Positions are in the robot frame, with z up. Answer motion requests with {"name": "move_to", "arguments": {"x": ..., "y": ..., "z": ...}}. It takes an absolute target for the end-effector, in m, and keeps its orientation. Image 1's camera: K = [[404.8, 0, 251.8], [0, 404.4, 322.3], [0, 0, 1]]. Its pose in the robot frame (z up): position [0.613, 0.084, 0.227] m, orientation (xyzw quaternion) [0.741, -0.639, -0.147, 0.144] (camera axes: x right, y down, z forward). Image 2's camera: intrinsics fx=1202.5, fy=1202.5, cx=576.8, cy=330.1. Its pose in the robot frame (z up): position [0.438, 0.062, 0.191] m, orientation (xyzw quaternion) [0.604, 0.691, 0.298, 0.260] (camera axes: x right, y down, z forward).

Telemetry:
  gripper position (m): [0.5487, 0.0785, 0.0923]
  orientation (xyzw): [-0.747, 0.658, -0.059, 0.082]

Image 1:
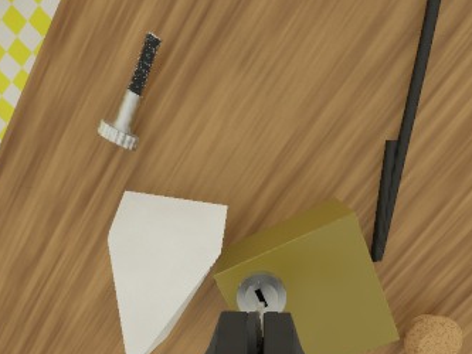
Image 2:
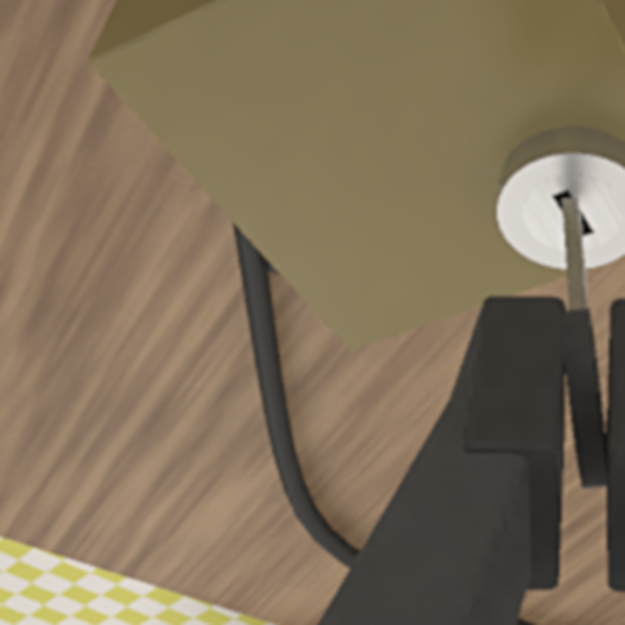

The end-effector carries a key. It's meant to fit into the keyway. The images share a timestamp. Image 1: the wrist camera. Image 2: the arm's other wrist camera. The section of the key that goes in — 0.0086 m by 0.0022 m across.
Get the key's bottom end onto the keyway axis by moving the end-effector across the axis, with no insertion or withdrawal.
{"name": "move_to", "arguments": {"x": 0.5513, "y": 0.0791, "z": 0.0923}}
